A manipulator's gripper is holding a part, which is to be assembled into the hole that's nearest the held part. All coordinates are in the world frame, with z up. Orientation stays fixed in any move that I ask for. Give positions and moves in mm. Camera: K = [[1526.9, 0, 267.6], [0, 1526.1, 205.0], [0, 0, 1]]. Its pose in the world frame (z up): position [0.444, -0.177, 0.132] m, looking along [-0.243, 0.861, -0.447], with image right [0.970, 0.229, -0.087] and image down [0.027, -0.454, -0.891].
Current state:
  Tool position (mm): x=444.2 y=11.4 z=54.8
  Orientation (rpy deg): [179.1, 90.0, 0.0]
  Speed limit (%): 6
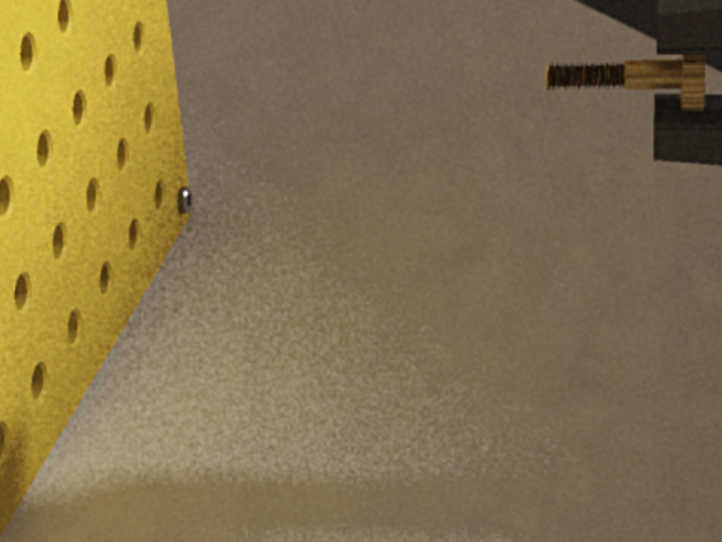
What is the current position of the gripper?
x=444.2 y=11.4 z=54.8

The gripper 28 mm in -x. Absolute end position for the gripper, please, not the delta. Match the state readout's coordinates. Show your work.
Now at x=444.2 y=11.4 z=54.8
Move by x=-28.0 y=0.0 z=0.0
x: 444.2 - 28.0 = 416.2
y: 11.4 + 0.0 = 11.4
z: 54.8 + 0.0 = 54.8
Final answer: x=416.2 y=11.4 z=54.8

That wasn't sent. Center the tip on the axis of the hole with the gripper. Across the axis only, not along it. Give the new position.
x=444.2 y=10.8 z=58.0
